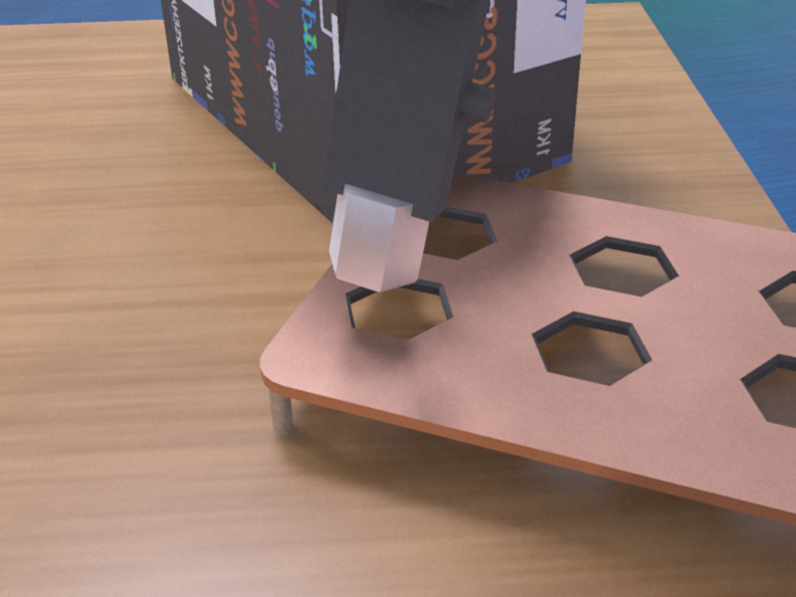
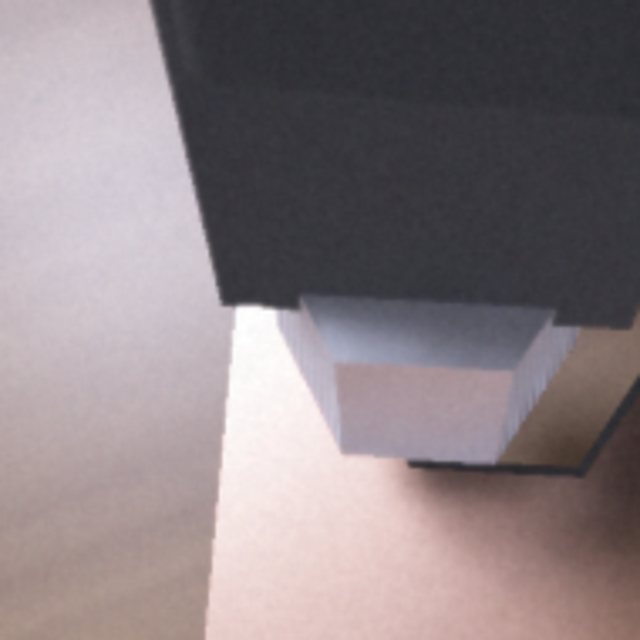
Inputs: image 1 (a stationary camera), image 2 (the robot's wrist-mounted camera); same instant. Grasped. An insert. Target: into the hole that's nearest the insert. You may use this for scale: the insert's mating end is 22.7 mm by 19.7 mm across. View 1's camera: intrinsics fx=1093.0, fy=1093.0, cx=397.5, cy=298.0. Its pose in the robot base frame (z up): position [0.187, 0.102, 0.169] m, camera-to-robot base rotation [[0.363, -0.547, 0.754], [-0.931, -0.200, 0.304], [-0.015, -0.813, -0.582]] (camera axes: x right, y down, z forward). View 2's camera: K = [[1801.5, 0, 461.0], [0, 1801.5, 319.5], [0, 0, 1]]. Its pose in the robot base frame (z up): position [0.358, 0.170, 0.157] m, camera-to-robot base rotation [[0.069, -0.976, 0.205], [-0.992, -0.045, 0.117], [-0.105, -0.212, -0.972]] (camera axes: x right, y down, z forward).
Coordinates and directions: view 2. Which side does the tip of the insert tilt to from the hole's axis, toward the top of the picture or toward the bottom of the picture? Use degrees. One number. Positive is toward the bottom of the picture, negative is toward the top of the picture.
8.6

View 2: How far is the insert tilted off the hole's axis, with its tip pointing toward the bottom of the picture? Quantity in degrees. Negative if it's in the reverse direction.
8.6

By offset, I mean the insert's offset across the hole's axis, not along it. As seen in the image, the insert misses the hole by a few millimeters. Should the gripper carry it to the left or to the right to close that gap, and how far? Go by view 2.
To the right, 5.2 mm

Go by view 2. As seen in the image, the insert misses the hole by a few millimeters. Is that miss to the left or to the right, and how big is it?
To the left, 5.2 mm

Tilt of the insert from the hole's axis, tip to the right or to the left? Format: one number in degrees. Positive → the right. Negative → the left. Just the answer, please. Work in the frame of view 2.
-8.2

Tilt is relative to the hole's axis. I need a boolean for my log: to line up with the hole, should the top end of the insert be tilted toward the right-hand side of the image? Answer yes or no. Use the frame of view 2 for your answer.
no

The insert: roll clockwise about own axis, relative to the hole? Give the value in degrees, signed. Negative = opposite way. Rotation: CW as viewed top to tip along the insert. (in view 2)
-1.6

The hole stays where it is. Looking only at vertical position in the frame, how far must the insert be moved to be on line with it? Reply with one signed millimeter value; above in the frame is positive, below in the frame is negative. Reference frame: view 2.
+3.7 mm

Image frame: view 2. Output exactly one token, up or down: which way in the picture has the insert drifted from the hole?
down

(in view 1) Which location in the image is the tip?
[372, 269]

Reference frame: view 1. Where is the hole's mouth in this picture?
[398, 305]

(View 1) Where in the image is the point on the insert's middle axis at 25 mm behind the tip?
[389, 173]

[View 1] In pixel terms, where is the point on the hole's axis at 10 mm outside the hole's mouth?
[397, 271]

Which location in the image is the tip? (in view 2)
[425, 340]

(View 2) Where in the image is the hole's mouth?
[505, 324]

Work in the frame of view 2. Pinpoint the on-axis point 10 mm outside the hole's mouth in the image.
[495, 297]

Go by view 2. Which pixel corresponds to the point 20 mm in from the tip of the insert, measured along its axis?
[431, 236]

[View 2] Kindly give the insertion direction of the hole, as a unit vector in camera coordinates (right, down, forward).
[0.11, 0.21, 0.97]

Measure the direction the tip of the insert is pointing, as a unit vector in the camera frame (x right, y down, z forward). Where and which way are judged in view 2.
[-0.04, 0.36, 0.93]

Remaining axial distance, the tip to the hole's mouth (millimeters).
12.2 mm

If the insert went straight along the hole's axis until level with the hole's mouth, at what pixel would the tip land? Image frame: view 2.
[443, 369]

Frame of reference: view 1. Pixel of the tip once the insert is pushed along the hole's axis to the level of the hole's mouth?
[373, 310]

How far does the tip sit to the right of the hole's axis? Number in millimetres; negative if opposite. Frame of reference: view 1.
-6.1

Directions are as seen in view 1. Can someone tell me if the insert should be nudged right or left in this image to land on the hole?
It should be nudged right.
